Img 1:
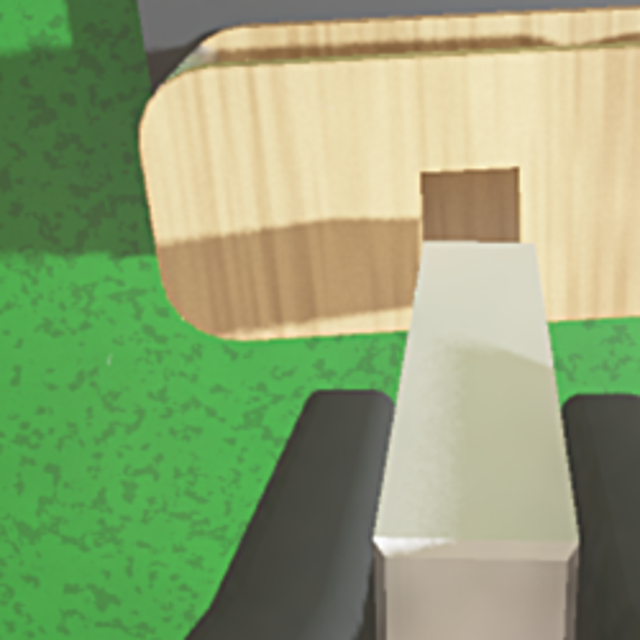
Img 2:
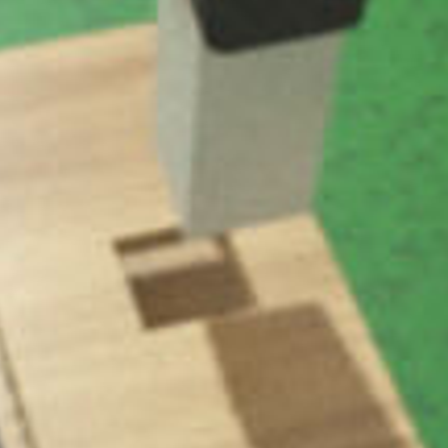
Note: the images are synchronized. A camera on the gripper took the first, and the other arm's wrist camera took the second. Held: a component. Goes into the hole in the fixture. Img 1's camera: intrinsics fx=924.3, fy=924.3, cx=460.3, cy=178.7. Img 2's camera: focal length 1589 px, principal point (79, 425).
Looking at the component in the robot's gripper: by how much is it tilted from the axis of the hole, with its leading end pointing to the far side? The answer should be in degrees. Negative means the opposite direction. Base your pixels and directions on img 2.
6
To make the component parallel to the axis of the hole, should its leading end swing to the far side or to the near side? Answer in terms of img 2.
Near side
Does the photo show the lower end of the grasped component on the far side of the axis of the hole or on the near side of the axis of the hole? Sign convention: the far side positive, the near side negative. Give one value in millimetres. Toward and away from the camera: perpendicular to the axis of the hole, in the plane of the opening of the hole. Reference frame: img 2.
1.8
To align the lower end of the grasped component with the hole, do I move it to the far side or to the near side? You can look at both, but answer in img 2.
Near side
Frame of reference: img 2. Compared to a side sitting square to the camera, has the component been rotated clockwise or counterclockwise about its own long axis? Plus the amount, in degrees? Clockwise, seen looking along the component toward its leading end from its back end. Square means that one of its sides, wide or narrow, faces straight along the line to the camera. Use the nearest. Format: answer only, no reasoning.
Counterclockwise, 21°
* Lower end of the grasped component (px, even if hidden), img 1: (479, 290)
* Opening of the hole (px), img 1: (471, 215)
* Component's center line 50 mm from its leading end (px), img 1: (476, 481)
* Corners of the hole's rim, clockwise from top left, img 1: (419, 172), (519, 166), (521, 257), (424, 263)
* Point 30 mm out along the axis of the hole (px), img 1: (485, 294)
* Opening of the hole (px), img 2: (184, 272)
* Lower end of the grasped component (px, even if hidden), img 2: (230, 181)
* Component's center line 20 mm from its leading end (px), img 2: (240, 86)
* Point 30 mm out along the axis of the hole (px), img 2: (199, 130)
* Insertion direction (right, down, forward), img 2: [-0.01, 0.54, 0.84]
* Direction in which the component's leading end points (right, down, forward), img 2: [0.02, 0.46, 0.89]
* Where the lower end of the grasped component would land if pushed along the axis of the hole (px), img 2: (218, 266)
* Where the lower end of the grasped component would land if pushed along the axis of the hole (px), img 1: (470, 242)
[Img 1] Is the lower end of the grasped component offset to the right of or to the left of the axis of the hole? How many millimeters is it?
Left, 0.9 mm
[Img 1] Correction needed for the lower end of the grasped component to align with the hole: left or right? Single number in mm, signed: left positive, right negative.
-0.9
